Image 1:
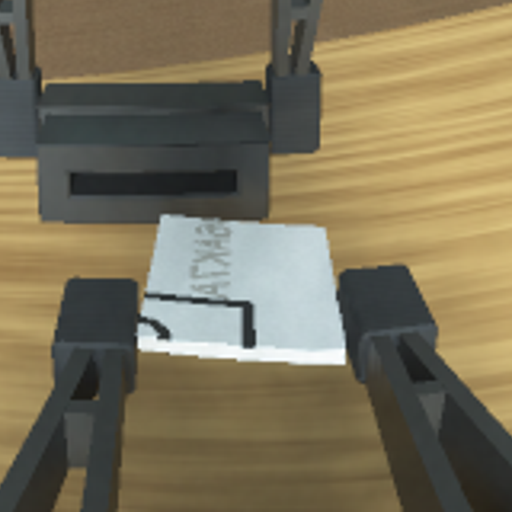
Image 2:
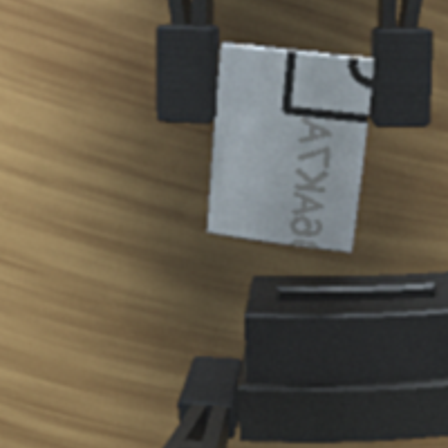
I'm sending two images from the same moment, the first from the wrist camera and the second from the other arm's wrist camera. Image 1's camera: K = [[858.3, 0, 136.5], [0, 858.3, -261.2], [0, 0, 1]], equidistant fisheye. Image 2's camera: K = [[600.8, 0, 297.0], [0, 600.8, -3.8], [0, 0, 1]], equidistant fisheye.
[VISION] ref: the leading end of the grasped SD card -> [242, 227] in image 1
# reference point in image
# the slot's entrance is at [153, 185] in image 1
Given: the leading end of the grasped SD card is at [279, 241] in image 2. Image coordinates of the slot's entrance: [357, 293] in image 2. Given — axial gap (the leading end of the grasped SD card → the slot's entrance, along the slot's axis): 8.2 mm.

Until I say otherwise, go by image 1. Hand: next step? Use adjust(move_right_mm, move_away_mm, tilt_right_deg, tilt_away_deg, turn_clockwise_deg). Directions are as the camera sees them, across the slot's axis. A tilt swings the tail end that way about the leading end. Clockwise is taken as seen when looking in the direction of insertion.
adjust(-12.6, -4.8, 6, -1, -6)

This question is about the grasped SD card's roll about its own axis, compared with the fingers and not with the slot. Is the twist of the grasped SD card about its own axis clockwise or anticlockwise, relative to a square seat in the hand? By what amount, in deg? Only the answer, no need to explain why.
clockwise, 6 degrees
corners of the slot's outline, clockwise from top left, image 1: [70, 174], [237, 172], [237, 194], [70, 196]
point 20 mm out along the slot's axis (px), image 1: [153, 246]
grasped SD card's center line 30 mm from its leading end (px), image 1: [240, 343]
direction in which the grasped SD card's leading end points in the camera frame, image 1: [0.12, 0.06, 0.99]
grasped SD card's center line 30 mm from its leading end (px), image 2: [296, 64]
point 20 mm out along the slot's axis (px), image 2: [361, 181]
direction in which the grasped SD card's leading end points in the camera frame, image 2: [-0.09, 1.00, 0.00]
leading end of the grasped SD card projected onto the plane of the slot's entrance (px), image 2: [279, 283]
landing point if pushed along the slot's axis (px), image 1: [237, 203]

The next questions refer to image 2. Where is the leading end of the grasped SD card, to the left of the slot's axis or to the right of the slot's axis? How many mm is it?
left, 13.0 mm
